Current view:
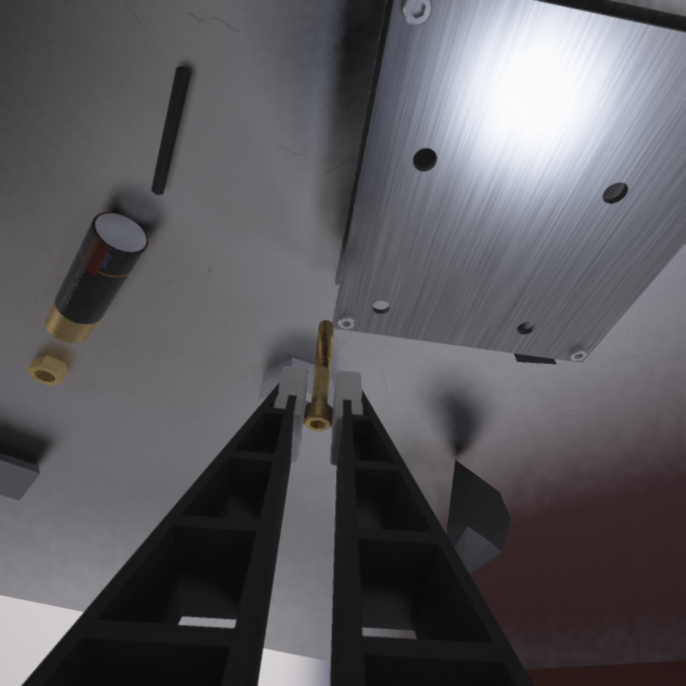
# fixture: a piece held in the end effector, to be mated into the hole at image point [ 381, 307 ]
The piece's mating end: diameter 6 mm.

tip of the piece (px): (326, 325)
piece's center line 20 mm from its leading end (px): (322, 364)
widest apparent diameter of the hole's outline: 18 px
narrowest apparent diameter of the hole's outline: 13 px
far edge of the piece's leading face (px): (326, 330)
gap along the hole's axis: 5.0 mm
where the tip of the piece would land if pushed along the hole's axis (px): (327, 316)
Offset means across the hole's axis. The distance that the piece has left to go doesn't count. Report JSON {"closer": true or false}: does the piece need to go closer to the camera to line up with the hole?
{"closer": true}
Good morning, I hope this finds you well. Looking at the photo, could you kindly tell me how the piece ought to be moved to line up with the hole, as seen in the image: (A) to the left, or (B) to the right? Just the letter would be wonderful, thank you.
B
